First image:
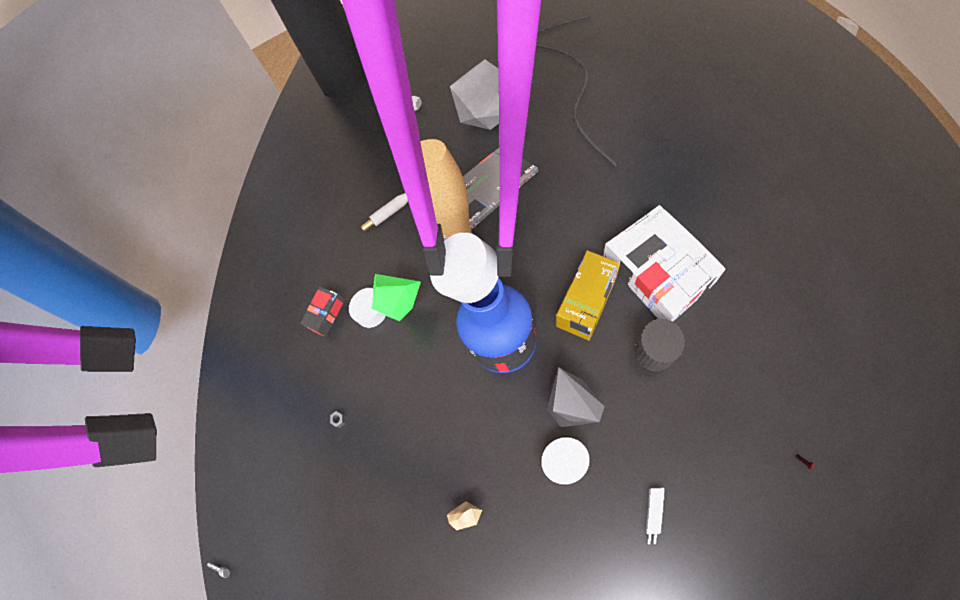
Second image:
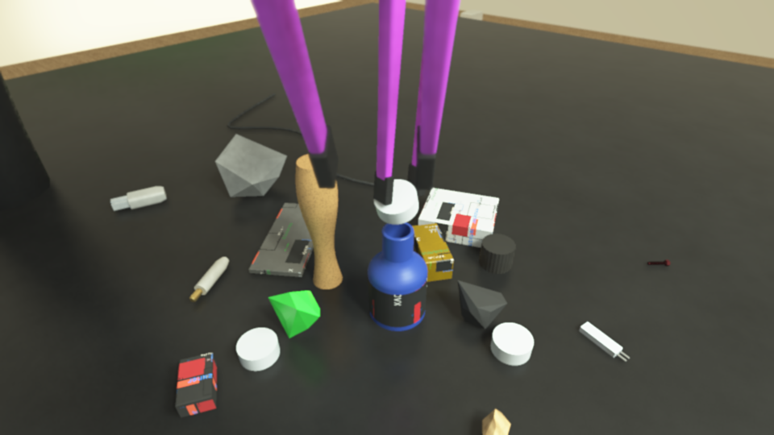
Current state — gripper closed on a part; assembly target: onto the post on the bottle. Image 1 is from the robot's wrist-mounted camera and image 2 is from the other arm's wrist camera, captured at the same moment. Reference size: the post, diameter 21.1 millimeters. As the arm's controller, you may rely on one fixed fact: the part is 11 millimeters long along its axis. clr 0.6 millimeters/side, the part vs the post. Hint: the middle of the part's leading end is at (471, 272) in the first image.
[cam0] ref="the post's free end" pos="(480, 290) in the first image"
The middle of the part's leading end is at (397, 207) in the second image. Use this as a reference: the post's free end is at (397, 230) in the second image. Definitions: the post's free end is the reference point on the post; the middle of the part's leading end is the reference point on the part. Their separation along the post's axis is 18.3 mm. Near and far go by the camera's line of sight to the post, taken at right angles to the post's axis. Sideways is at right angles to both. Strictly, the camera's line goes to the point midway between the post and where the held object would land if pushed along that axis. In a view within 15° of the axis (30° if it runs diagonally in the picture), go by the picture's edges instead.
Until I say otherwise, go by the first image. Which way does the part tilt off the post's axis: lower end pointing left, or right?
right

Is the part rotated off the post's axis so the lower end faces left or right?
right

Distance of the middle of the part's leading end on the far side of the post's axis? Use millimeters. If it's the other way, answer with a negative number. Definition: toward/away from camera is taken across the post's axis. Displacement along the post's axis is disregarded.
0.1
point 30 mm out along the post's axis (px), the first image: (465, 258)
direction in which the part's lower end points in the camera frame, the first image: [0.50, 0.23, 0.83]
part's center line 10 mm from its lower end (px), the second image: (395, 197)
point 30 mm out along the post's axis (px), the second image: (398, 191)
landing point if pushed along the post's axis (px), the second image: (397, 230)
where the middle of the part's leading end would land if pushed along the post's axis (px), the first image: (480, 290)

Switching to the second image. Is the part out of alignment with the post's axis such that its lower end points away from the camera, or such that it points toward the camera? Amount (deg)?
away, 18.7°

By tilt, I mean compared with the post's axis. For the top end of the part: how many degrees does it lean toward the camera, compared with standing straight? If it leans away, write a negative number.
+18.7°

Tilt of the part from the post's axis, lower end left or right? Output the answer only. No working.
right
